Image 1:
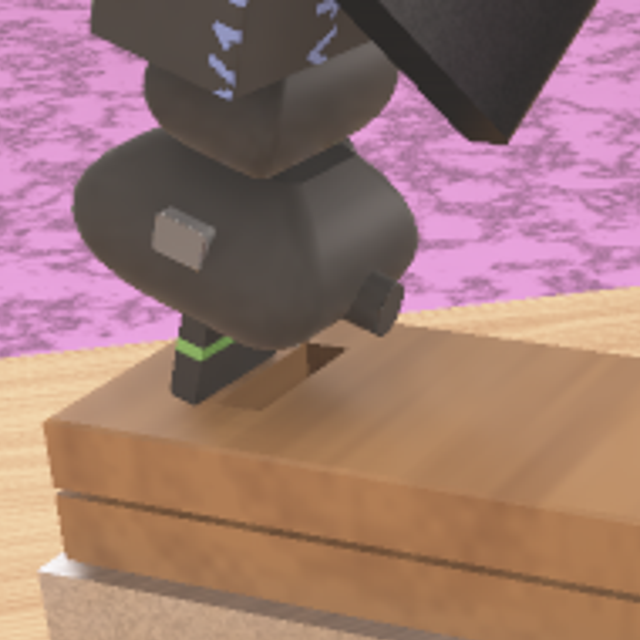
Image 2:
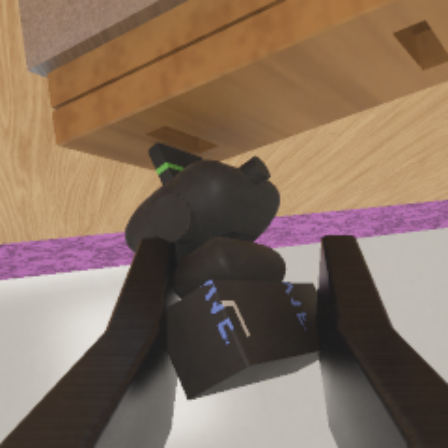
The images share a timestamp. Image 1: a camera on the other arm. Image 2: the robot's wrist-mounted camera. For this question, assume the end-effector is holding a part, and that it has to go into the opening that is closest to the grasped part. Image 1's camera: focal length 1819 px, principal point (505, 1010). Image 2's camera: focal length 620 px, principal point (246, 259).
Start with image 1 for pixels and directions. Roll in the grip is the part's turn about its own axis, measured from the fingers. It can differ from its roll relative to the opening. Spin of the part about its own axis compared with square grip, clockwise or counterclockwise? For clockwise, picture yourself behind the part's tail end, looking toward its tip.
counterclockwise
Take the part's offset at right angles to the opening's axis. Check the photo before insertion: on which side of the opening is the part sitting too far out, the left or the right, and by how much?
The left, 5.4 mm
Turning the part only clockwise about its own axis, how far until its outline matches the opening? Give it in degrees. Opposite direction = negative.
-1
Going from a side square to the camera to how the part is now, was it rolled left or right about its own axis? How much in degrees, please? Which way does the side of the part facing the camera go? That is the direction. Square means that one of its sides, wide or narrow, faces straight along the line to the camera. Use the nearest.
26 degrees left
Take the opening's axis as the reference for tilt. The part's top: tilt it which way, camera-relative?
Away from the camera.
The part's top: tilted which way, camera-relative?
Toward the camera.
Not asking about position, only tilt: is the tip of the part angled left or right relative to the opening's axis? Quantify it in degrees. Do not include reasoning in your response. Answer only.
15 degrees left
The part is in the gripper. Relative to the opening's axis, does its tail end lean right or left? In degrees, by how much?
15 degrees right
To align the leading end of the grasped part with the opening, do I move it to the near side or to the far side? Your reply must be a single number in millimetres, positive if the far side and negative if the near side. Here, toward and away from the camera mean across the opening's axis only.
0.5
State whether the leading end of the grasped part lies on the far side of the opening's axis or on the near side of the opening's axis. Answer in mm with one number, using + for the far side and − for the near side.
-0.5
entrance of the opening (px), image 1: (284, 375)
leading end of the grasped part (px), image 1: (224, 374)
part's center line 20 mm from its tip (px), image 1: (262, 157)
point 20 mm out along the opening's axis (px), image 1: (264, 142)
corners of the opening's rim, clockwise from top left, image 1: (215, 403), (305, 342), (349, 348), (260, 411)
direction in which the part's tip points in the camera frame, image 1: [-0.27, 0.67, 0.69]
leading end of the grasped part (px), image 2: (176, 153)
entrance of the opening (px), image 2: (184, 140)
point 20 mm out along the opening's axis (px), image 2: (201, 246)
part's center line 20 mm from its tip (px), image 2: (217, 243)
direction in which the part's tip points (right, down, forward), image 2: [-0.41, -0.87, 0.28]
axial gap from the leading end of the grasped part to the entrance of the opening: 0.6 mm
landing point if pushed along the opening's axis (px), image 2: (175, 151)
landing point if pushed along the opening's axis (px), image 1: (225, 380)
